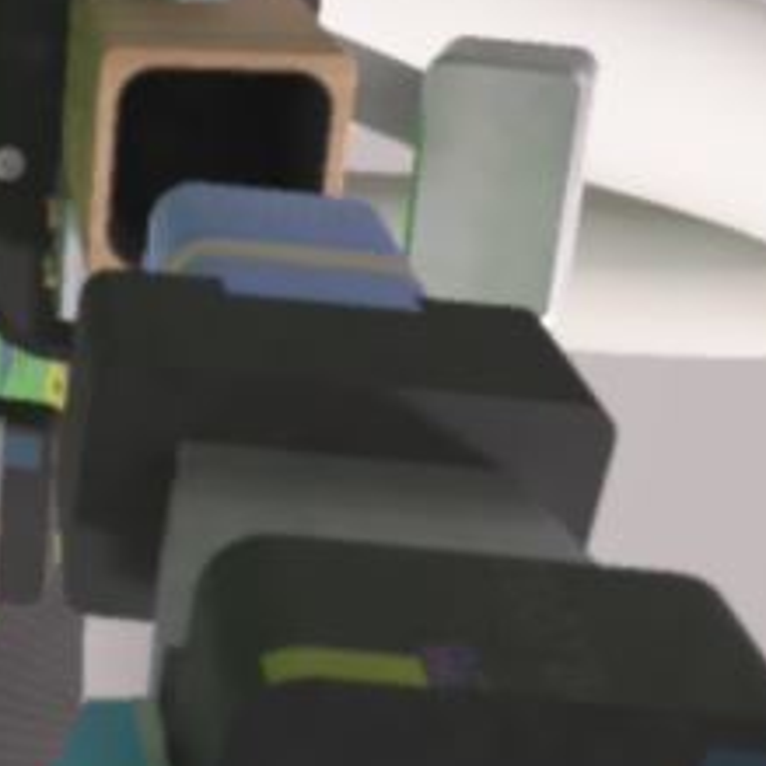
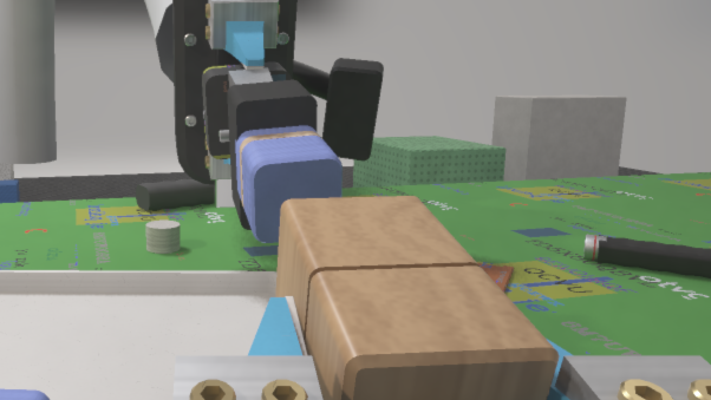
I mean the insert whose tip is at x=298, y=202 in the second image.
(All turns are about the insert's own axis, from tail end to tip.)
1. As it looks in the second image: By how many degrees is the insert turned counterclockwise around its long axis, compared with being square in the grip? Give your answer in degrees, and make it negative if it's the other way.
3.6

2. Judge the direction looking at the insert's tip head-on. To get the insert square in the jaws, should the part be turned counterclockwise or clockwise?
clockwise
